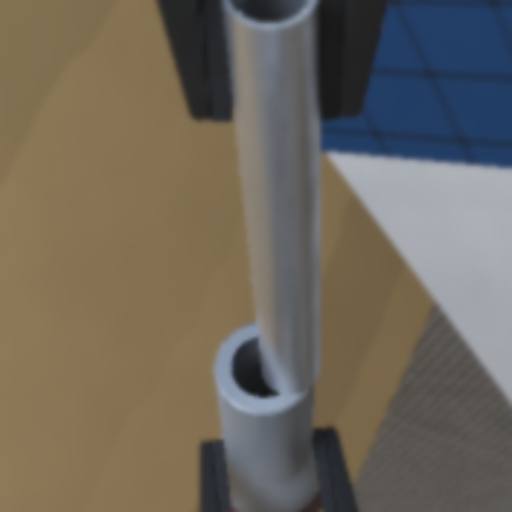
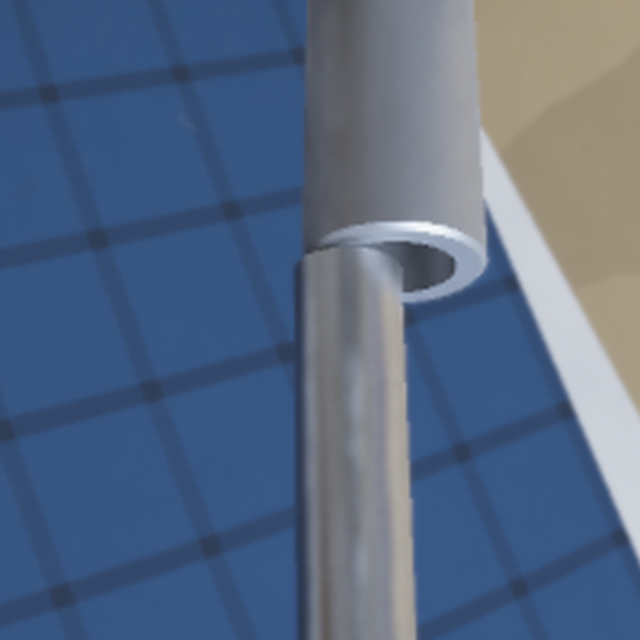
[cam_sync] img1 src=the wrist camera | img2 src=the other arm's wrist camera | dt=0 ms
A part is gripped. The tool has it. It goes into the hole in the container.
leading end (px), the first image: (290, 367)
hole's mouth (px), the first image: (264, 366)
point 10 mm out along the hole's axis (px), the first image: (262, 337)
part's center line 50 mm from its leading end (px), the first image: (281, 183)
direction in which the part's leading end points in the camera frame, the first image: [0.05, 0.54, 0.84]
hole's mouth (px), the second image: (394, 268)
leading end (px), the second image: (347, 270)
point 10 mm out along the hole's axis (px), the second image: (397, 400)
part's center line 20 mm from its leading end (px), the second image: (353, 546)
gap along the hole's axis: 0 mm
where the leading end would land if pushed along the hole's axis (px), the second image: (347, 264)
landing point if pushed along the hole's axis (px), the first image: (290, 369)
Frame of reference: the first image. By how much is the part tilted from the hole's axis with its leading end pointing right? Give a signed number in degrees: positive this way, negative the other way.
1.0
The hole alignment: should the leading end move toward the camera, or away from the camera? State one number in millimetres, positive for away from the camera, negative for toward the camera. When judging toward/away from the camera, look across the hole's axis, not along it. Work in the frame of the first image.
0
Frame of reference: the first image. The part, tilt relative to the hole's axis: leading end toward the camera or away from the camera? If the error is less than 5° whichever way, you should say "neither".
neither
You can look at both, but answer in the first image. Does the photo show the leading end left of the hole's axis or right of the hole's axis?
right
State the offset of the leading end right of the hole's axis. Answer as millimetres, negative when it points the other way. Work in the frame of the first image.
3
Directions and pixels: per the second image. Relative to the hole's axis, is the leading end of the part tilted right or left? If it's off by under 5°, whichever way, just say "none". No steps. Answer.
none
